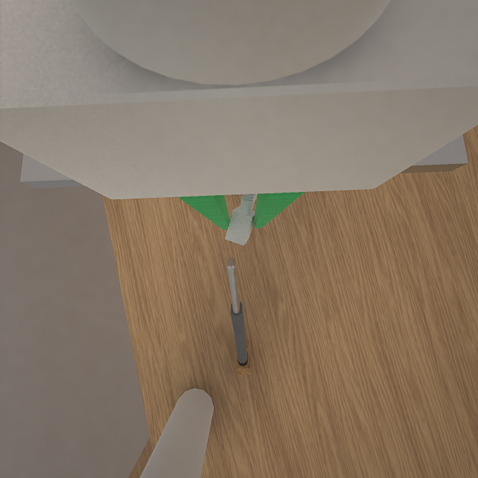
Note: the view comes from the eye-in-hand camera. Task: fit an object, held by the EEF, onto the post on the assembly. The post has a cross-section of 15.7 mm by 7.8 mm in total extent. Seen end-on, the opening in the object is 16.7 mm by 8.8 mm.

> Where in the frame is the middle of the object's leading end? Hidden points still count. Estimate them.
(237, 238)

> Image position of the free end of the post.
(230, 261)

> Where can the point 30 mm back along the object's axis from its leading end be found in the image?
(247, 205)

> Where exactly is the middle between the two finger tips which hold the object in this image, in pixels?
(242, 224)

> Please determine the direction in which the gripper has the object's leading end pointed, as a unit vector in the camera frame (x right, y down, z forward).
[-0.26, 0.90, 0.34]

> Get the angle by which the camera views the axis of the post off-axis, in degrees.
49 degrees

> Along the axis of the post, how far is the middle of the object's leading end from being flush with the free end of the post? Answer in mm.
22.1 mm

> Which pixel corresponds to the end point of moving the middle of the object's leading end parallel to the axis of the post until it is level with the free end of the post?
(239, 257)

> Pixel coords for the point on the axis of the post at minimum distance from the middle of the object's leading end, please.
(228, 242)

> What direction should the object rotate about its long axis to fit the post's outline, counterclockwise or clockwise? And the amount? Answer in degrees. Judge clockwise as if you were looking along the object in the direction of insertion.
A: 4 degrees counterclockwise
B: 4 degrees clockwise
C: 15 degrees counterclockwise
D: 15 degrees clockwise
C

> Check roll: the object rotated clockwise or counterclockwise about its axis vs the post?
Clockwise

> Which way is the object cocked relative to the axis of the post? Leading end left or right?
Left

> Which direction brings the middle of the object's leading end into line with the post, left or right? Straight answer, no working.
Left

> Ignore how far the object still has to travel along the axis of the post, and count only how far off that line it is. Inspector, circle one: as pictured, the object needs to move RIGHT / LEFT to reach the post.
Left

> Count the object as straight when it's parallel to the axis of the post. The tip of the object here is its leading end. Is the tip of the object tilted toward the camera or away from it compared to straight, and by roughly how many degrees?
Toward the camera, 13°

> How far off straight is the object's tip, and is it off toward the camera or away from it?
13°, toward the camera

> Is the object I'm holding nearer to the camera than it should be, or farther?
It's farther than it should be.

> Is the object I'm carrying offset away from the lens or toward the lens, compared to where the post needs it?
It's offset away from the lens.

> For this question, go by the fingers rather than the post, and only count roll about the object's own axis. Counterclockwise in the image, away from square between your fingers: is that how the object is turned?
No
